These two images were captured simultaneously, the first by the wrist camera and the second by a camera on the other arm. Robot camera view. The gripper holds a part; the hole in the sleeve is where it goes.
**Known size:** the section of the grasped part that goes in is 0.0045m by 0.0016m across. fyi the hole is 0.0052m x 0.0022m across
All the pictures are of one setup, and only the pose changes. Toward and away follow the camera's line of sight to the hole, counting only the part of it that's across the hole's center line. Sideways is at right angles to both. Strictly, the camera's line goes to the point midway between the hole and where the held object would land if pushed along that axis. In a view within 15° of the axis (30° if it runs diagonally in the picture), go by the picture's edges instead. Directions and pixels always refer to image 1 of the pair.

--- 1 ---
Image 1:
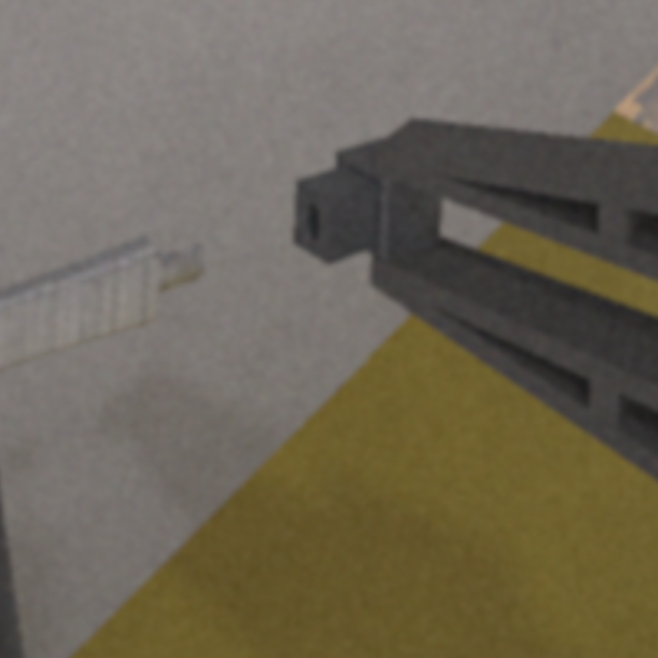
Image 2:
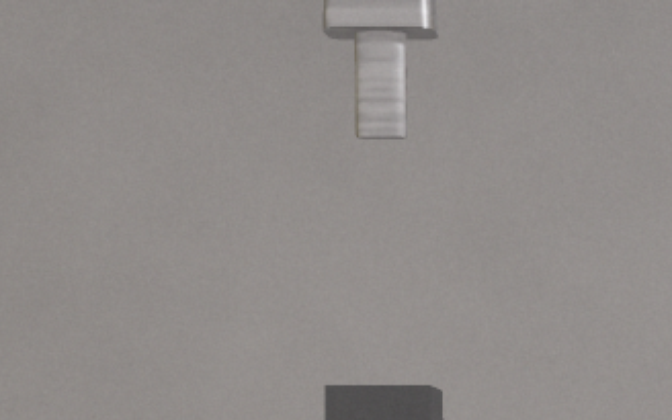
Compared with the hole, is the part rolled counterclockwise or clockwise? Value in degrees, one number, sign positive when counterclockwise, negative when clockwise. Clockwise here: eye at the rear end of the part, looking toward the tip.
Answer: 0
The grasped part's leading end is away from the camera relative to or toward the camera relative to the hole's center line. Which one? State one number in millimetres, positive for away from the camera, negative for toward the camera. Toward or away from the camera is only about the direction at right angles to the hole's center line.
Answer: 0
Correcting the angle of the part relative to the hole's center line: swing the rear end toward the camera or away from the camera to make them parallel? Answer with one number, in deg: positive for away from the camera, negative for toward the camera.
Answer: 0
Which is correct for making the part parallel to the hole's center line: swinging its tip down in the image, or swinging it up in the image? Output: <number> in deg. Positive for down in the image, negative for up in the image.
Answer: 0
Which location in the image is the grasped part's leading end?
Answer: (200, 260)

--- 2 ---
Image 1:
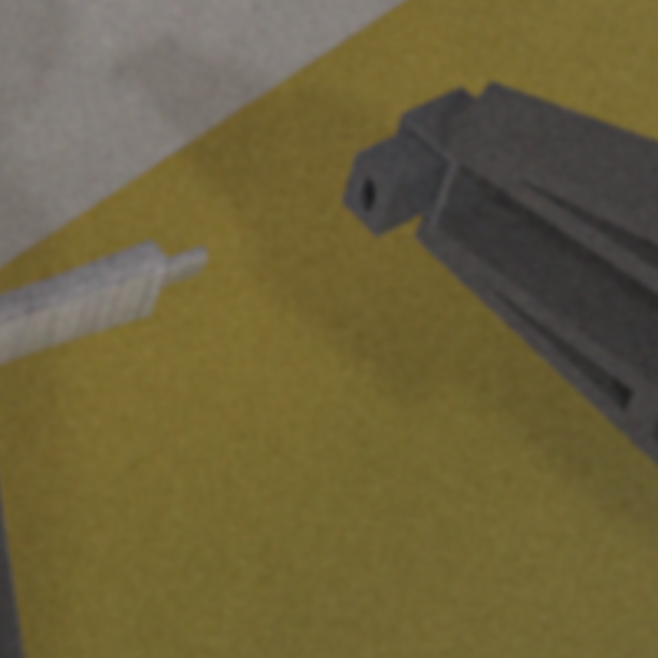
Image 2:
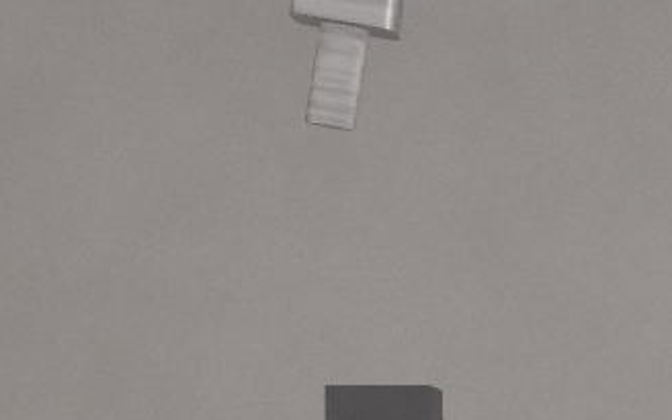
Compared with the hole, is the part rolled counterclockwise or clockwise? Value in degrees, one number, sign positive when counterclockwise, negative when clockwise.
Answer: 0
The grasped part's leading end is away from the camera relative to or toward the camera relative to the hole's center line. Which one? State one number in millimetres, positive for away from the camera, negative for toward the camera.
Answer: 7
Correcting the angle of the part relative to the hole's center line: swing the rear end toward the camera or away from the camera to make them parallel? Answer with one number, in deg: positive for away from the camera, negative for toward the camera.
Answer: 9
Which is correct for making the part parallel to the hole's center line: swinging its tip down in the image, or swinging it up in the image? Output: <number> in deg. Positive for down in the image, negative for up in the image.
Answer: -5
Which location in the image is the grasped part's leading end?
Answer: (200, 260)
